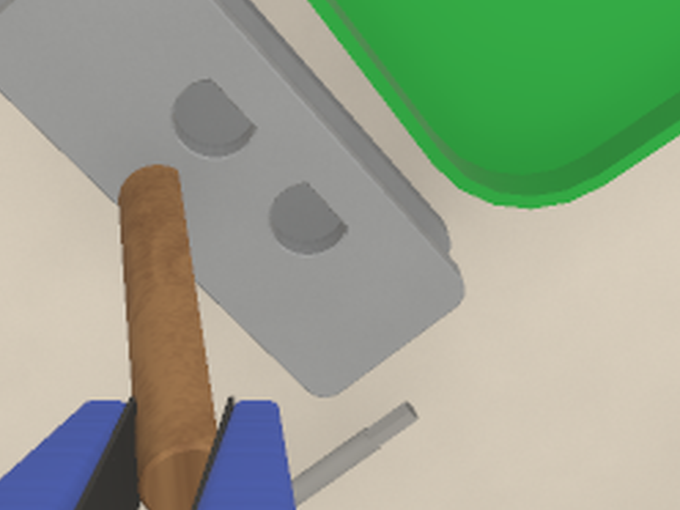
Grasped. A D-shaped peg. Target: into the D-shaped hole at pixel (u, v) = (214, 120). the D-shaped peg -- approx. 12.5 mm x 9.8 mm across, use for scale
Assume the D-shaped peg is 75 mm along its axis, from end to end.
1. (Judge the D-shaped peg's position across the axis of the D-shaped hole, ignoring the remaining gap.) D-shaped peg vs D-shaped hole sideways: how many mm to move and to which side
8.4 mm, right
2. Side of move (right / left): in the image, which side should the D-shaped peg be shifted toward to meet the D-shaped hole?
Right
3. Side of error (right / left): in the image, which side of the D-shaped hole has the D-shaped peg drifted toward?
Left
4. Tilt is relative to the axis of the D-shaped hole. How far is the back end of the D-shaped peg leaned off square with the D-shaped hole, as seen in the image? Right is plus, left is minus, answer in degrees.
5°
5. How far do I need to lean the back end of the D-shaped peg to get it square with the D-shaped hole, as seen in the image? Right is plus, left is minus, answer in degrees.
-5°
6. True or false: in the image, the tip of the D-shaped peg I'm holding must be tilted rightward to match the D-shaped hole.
True
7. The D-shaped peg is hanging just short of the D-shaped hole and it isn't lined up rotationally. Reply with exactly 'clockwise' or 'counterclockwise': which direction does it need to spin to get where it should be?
counterclockwise
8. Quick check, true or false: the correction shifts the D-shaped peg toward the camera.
True
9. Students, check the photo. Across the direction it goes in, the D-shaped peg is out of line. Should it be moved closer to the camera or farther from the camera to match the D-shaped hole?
Closer
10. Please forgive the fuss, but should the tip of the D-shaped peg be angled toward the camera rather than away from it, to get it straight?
No
